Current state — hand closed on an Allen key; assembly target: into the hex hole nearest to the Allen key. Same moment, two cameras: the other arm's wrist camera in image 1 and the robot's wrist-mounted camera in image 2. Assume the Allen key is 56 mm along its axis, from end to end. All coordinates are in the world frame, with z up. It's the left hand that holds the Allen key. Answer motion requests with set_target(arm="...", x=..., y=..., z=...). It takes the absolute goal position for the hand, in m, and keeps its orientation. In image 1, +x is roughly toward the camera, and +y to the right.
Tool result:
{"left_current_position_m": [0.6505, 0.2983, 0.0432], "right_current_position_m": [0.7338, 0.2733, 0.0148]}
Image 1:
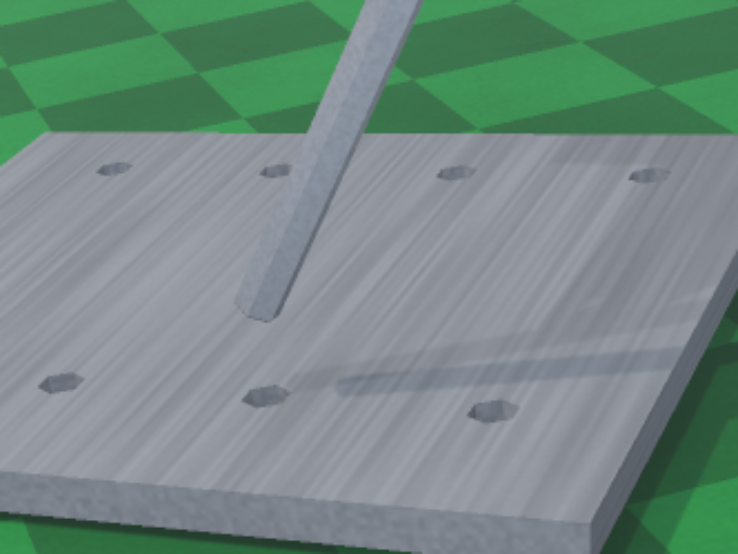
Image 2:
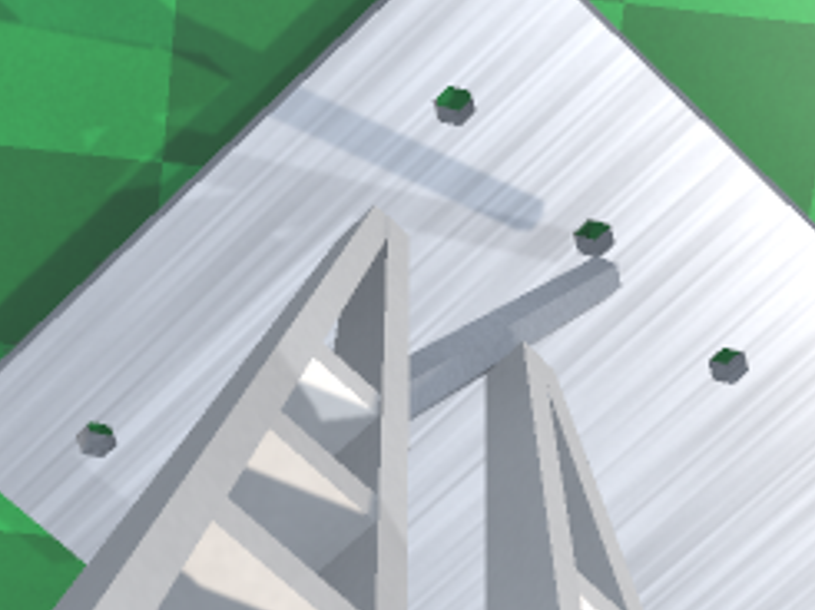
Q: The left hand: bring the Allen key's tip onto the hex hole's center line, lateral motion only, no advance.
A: set_target(arm="left", x=0.6506, y=0.2983, z=0.0432)
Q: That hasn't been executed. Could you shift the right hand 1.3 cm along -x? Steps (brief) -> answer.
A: Now at [0.7338, 0.2733, 0.0148]
Move by [-0.0130, 0.0000, 0.0000]
x: 0.7338 - 0.0130 = 0.7208
y: 0.2733 + 0.0000 = 0.2733
z: 0.0148 + 0.0000 = 0.0148
Answer: set_target(arm="right", x=0.7208, y=0.2733, z=0.0148)
